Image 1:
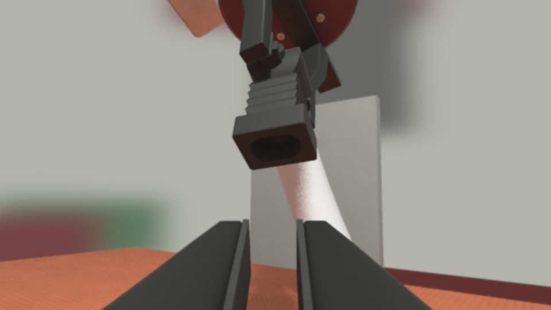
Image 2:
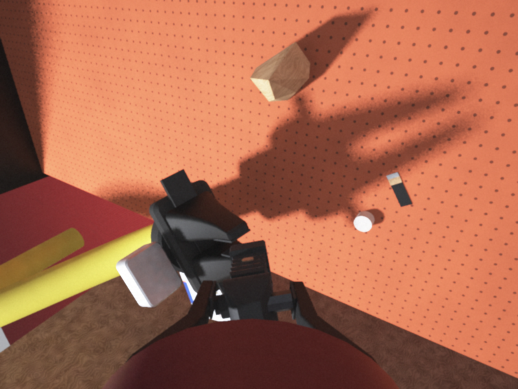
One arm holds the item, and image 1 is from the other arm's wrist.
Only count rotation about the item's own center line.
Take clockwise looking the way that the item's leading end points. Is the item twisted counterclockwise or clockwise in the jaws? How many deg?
counterclockwise, 11°
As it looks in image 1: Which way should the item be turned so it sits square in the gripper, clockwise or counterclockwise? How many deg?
counterclockwise, 11°
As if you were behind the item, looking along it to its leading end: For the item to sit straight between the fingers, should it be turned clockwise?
yes
